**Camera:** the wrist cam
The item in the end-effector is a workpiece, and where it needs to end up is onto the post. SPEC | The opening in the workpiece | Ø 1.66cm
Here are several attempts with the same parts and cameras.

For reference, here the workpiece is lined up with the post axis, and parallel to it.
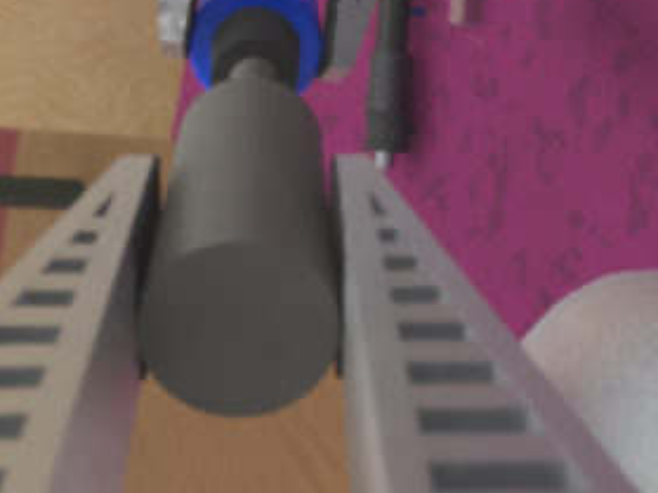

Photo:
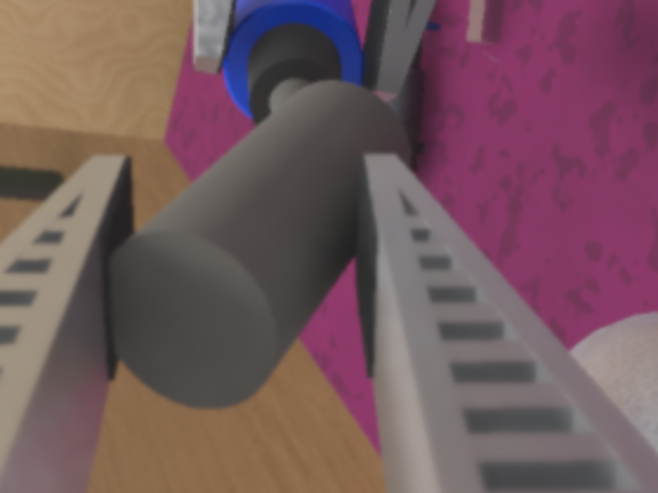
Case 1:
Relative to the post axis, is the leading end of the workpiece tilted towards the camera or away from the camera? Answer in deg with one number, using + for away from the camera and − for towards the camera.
2
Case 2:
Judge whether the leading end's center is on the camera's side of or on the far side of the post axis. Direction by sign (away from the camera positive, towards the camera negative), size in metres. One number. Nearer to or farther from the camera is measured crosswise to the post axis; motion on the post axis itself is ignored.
0.001
